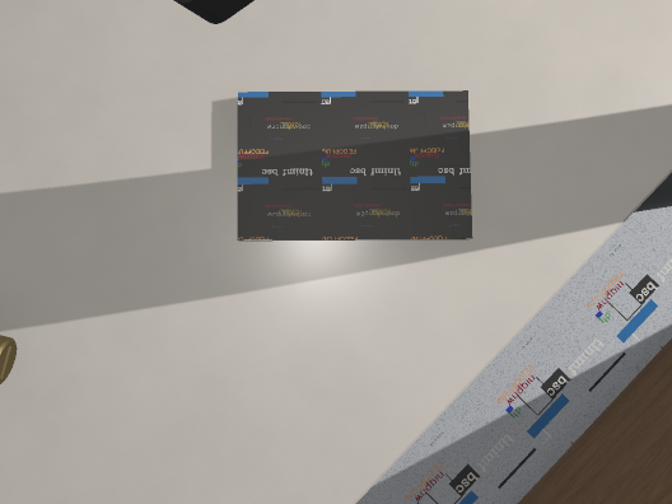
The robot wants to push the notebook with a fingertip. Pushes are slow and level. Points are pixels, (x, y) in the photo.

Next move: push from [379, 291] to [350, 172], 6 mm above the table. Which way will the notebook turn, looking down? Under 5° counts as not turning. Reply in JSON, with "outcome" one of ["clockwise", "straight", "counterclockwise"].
{"outcome": "straight"}
